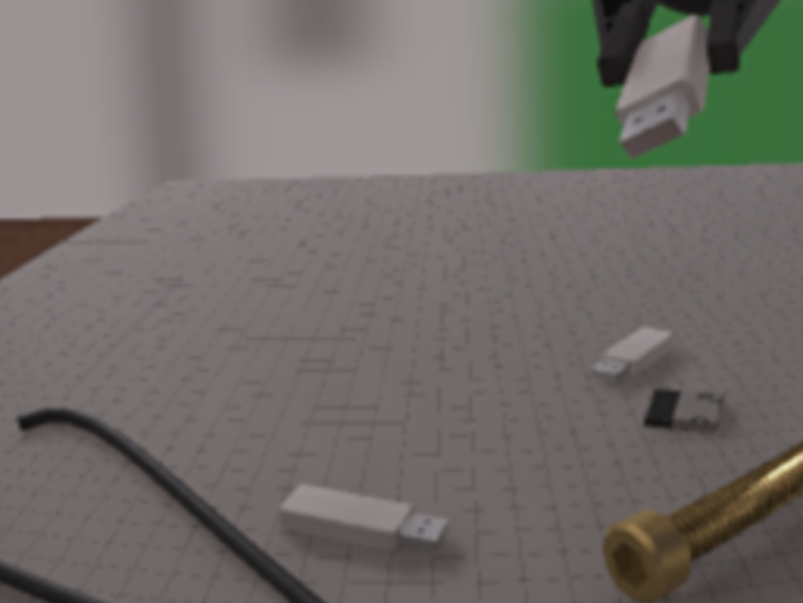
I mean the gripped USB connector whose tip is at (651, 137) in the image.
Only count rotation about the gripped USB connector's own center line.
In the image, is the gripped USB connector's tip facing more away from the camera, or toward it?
Toward

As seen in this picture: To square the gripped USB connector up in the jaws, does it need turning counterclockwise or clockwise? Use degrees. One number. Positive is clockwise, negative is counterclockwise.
20

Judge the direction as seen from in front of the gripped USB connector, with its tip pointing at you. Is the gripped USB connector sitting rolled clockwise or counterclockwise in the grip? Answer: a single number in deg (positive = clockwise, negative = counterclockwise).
-20

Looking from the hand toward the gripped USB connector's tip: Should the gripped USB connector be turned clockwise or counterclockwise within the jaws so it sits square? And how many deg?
Counterclockwise, 20 degrees

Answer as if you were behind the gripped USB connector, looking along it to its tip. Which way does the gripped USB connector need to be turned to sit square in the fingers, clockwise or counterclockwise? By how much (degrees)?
Counterclockwise, 20 degrees
